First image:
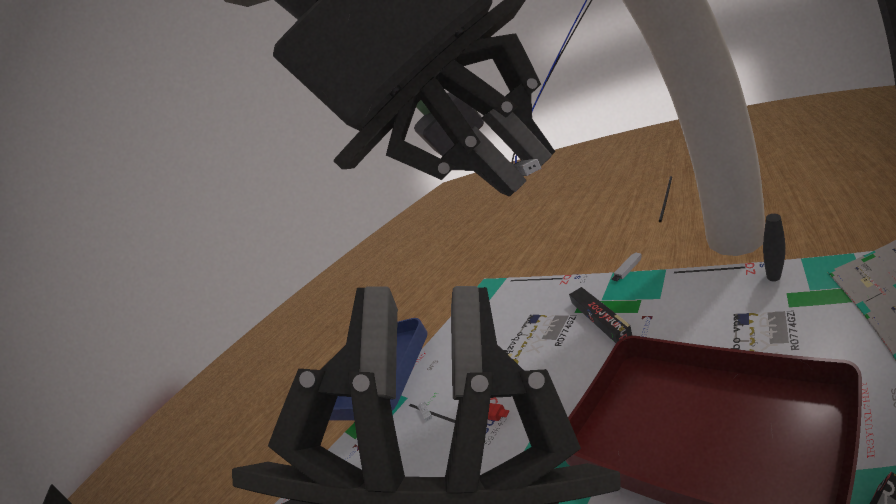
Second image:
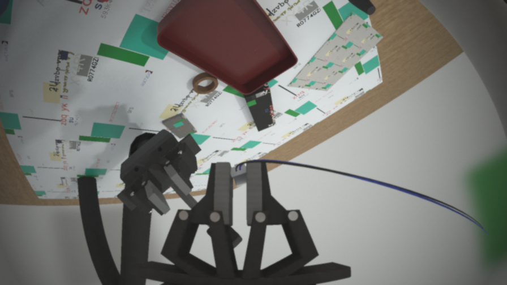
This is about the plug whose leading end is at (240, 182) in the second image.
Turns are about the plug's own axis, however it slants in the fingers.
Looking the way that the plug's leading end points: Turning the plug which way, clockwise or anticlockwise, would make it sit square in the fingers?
clockwise
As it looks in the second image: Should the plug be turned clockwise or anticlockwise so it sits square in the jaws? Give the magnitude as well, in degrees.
clockwise, 19 degrees
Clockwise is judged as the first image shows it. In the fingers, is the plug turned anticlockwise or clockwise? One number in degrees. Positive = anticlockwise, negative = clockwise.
-19
